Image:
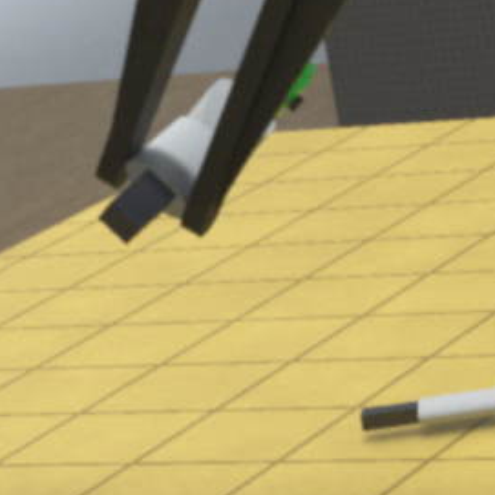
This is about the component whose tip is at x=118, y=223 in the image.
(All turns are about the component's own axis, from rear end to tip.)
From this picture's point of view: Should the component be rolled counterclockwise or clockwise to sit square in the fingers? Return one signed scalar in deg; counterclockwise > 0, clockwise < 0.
16
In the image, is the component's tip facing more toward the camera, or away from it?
Toward
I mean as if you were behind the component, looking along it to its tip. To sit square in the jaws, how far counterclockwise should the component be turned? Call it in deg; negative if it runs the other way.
-16
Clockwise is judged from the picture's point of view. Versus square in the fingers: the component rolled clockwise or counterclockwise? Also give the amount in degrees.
Clockwise, 16°
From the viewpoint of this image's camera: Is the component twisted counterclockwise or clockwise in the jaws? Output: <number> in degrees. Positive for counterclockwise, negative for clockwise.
-16
